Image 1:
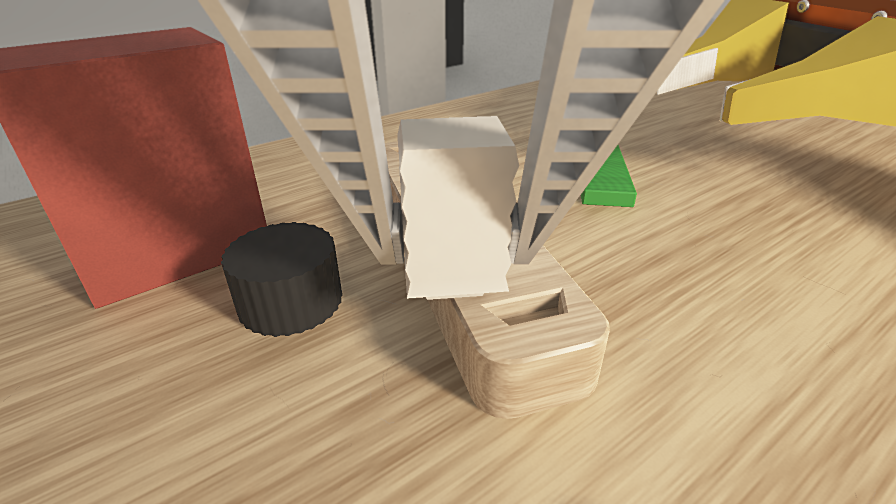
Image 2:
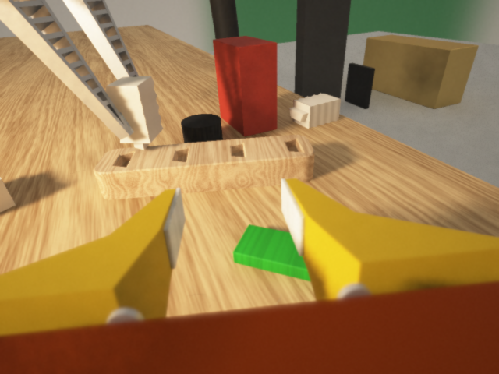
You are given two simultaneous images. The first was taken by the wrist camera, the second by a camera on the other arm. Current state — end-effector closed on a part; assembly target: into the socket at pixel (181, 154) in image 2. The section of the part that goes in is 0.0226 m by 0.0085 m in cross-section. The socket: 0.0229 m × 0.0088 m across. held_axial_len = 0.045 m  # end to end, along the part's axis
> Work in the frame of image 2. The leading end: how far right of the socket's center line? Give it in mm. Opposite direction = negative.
-23

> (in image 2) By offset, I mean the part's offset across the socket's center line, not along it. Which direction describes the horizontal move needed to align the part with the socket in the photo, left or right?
Right

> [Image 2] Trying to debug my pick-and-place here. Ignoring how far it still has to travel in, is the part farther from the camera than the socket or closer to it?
Farther

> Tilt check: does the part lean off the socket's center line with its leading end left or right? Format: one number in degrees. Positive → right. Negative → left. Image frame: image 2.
-0.6

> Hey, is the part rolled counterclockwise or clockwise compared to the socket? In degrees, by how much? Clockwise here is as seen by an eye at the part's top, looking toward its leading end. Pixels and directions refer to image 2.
clockwise, 11.3°
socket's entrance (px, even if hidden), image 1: (479, 234)
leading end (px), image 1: (453, 288)
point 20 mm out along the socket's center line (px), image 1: (481, 180)
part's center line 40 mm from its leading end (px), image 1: (454, 153)
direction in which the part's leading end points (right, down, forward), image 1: [0.00, 0.84, 0.54]
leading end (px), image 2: (144, 143)
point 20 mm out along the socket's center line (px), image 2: (176, 127)
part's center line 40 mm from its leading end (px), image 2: (131, 89)
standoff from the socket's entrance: 2 mm
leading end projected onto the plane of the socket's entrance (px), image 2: (145, 146)
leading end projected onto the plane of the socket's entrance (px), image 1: (453, 295)
